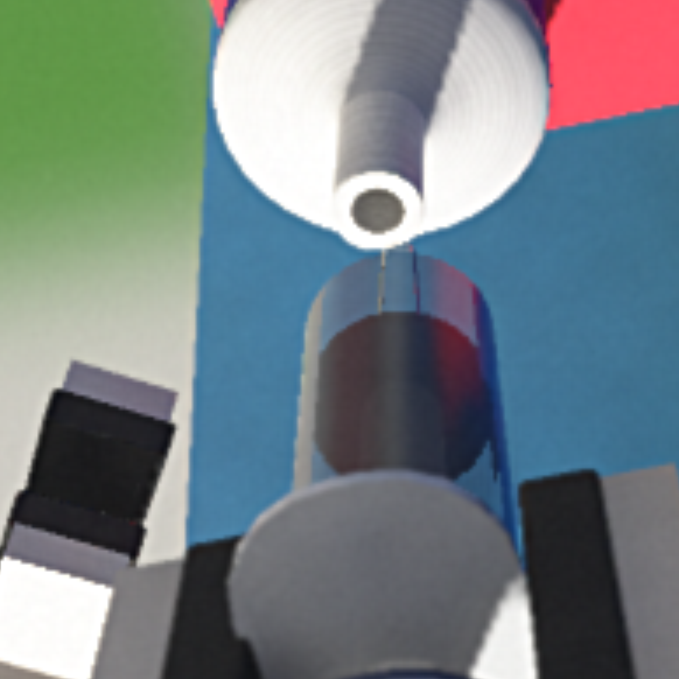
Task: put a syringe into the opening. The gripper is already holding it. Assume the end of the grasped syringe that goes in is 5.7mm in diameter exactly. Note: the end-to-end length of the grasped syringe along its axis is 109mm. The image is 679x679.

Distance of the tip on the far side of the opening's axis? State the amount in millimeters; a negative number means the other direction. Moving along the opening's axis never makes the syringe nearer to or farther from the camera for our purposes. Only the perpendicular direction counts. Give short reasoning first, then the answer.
Tip at (398, 255), opening at (377, 211)
Gap along the axis ≈ 9.6 mm
Pushed straight in, it lands at (399, 216)
Its miss has a component of 4.3 px farther from the camera
Scale that way ≈ 6.19 px/mm
Offset = 4.3 / 6.19 = 0.7 mm
So: 0.7

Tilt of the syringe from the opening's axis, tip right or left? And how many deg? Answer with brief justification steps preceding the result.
Tip at (398, 255)
50 mm back along its center line: (401, 446)
If it were straight, that would be at (392, 506)
The difference has a component of 7.2 px right
At about 9.06 px/mm, that's 7.2 / 9.06 = 0.8 mm
Its tail end leans asin(0.8 / 50) = 1° that way, so its tip points left
So: left, 1°

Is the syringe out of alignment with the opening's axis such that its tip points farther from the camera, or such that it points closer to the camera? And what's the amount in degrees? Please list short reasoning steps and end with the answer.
If it were straight, the syringe would be seen about 34° from end-on
It's seen about 25° from end-on
Its tail end leans 34 - 25 = 9° closer to the camera, so its tip points farther from the camera
So: farther, 9°

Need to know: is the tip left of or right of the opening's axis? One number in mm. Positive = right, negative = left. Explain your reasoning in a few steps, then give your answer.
Tip at (398, 255), opening at (377, 211)
Gap along the axis ≈ 9.6 mm
Pushed straight in, it lands at (399, 216)
Its miss has a component of 22.4 px right
Scale that way ≈ 7.33 px/mm
Offset = 22.4 / 7.33 = 3.1 mm
So: 3.1

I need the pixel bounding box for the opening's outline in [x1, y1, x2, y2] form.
[350, 187, 405, 234]

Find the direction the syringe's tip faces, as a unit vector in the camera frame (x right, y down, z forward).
[-0.02, -0.47, 0.88]
